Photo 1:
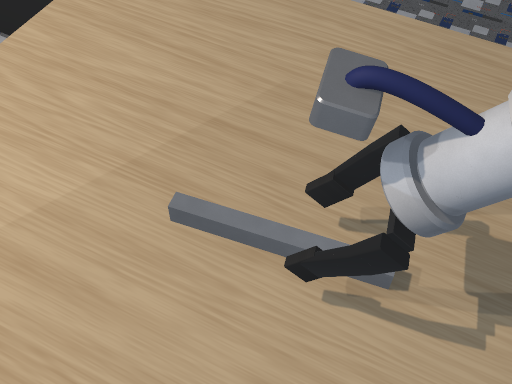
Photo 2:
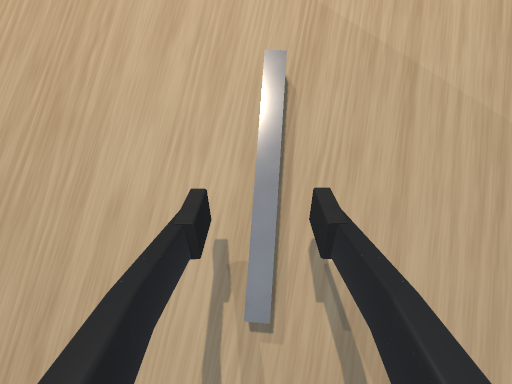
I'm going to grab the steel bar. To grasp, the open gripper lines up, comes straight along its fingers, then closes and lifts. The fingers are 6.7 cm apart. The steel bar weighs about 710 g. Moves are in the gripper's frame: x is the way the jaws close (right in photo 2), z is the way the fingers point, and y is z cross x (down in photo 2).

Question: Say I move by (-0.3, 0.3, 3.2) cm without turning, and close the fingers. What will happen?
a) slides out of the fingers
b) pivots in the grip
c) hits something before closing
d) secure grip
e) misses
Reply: d

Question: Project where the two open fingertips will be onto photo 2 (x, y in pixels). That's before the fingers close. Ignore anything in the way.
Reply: (214, 185) and (298, 184)

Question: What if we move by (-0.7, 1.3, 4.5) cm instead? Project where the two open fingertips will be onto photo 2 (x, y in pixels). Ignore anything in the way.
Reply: (212, 187) and (290, 186)

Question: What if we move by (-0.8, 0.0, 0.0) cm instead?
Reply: (197, 205) and (298, 204)

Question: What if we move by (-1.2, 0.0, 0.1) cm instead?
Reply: (191, 204) and (292, 204)
